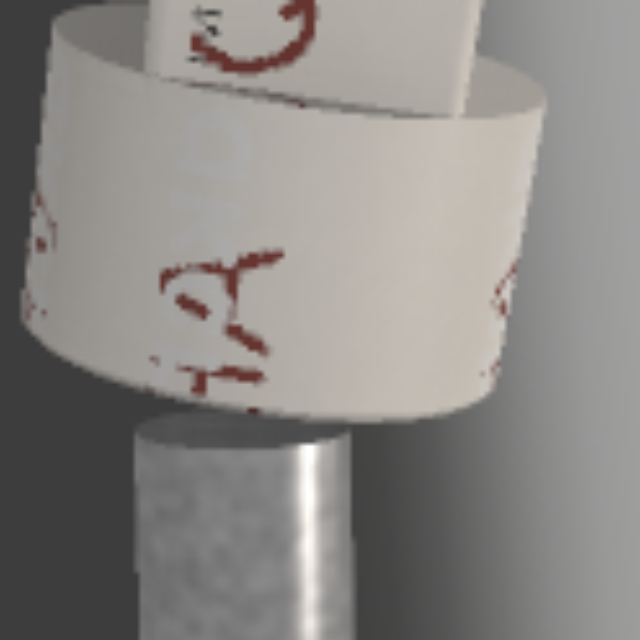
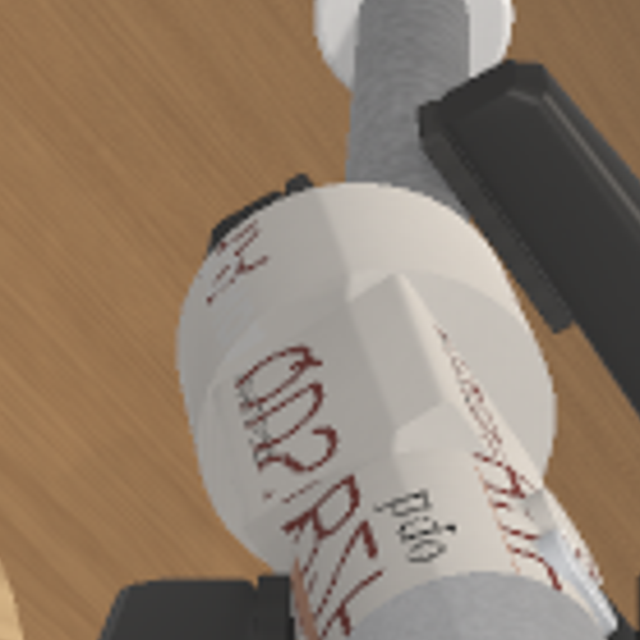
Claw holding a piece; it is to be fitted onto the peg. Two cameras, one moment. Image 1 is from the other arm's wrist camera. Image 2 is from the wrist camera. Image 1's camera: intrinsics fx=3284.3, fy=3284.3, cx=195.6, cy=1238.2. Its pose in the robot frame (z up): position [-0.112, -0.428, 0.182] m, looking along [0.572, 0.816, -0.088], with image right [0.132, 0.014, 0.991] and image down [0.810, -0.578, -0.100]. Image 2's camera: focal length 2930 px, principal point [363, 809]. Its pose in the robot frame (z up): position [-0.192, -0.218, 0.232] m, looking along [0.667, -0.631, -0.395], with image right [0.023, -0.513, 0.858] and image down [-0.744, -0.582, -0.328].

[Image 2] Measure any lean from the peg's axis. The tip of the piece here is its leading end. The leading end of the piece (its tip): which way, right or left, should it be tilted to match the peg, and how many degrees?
Right, 10°

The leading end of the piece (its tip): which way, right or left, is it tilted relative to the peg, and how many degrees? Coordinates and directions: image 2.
Left, 10°

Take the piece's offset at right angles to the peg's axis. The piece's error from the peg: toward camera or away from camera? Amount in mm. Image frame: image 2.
Toward camera, 6 mm.
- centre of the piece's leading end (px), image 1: [258, 349]
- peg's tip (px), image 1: [242, 428]
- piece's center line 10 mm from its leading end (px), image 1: [296, 85]
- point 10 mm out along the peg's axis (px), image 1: [238, 149]
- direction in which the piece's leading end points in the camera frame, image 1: [-0.13, 0.86, 0.50]
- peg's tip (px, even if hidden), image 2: [398, 421]
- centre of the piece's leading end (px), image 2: [346, 340]
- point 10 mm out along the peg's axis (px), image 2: [395, 509]
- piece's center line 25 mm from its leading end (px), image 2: [424, 572]
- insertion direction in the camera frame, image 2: [0.03, -0.58, 0.81]
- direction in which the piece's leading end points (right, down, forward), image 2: [-0.15, -0.58, 0.80]
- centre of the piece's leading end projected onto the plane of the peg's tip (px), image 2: [347, 325]
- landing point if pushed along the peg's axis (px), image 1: [259, 396]

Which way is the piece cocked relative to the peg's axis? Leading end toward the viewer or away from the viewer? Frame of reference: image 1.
away

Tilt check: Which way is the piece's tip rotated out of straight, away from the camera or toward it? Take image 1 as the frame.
The tip is rotated 5° away from the camera.
